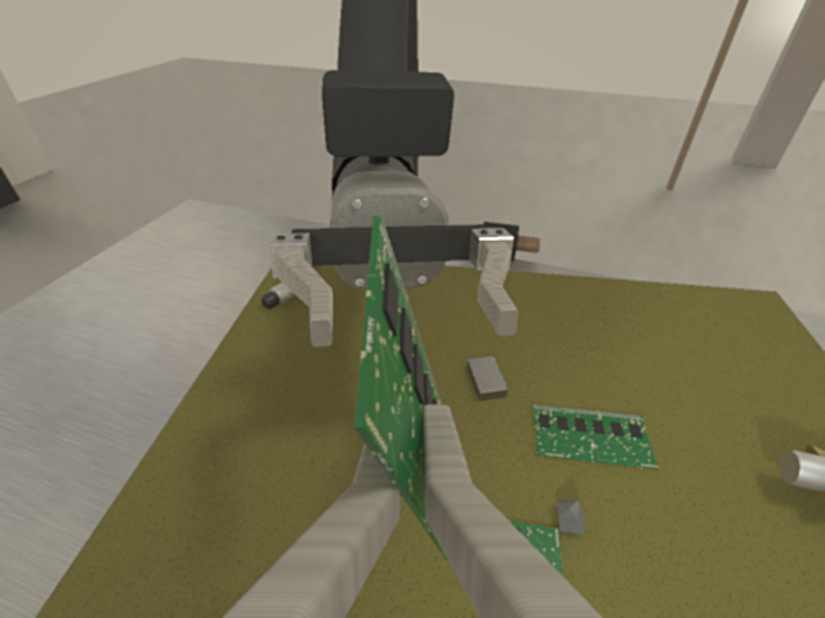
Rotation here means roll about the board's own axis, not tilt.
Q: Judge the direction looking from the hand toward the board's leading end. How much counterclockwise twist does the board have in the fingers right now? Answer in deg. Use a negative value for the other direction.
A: 12
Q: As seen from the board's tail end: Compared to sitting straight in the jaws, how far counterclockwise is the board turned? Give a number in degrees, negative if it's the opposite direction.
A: 12
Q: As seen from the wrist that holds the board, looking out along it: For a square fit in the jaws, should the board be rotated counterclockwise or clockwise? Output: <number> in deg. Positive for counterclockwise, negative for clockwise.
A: -12
